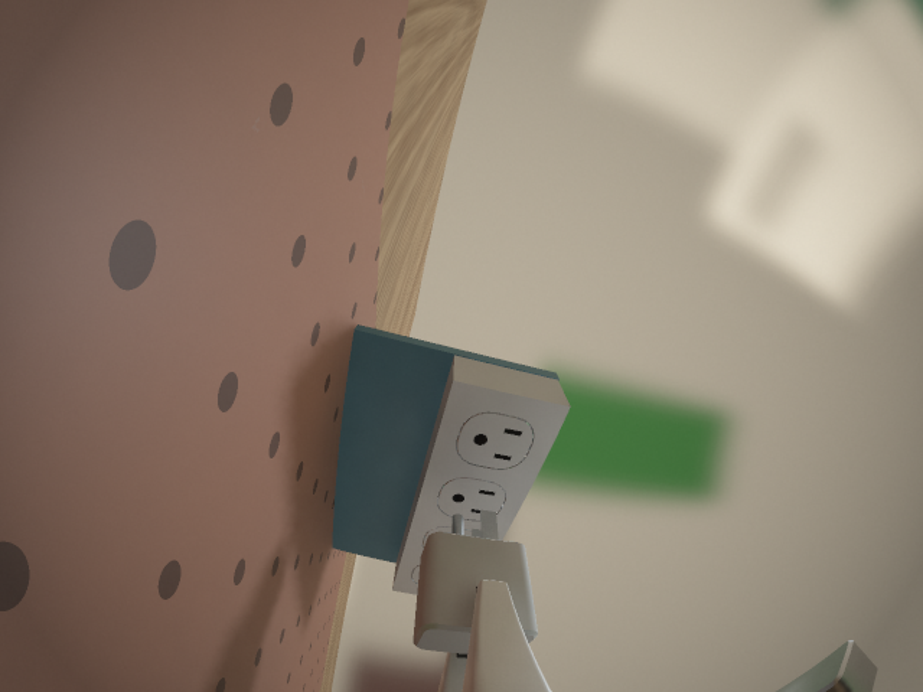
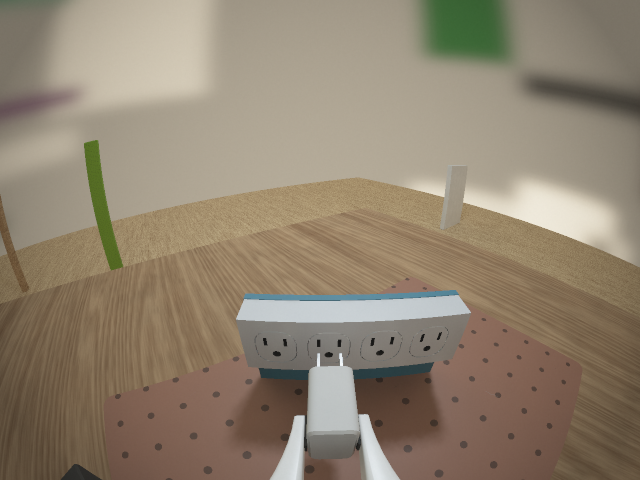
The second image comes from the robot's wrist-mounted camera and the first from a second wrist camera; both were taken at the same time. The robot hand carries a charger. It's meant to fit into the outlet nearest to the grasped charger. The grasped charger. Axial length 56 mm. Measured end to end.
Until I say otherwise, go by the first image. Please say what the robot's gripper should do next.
It's lined up and straight, so slide it straight in.
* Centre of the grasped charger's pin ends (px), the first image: [471, 519]
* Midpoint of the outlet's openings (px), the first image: [471, 500]
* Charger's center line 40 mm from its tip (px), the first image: [473, 602]
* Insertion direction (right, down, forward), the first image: [0.00, -0.39, 0.92]
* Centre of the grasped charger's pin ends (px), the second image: [329, 362]
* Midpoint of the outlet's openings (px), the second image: [328, 348]
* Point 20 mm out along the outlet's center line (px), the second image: [329, 373]
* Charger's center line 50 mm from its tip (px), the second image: [331, 437]
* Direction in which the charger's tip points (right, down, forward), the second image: [0.00, -0.39, 0.92]
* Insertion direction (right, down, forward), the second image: [0.00, -0.39, 0.92]
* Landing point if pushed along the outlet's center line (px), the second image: [328, 349]
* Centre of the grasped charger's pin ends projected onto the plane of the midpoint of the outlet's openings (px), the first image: [471, 500]
